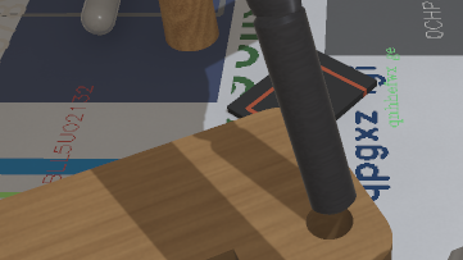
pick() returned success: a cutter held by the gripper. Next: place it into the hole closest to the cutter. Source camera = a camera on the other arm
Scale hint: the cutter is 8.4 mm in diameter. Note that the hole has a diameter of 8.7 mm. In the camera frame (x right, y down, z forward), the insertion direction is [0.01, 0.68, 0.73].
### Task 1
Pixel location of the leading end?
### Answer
(334, 203)
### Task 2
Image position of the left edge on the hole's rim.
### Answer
(305, 221)
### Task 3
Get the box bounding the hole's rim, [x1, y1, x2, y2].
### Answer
[305, 203, 353, 239]
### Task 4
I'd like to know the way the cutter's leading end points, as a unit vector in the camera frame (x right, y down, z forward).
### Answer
[0.23, 0.82, 0.52]
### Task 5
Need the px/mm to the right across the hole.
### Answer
5.5
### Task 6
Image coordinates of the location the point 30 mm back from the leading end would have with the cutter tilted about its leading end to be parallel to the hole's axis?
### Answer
(330, 73)
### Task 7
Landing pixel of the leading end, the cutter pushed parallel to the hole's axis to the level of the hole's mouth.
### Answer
(335, 217)
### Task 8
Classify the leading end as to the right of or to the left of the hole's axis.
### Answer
right
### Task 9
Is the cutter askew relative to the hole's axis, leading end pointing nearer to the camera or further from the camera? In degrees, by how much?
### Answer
nearer, 15 degrees
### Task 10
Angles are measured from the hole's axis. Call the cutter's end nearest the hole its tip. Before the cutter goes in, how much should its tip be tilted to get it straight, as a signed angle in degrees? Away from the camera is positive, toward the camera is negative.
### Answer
+15°
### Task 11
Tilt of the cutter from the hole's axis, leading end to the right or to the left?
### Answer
right
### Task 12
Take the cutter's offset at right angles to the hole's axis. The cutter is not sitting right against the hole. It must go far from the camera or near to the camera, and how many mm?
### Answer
Near to the camera, by 0.8 mm.
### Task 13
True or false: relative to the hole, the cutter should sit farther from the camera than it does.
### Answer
False
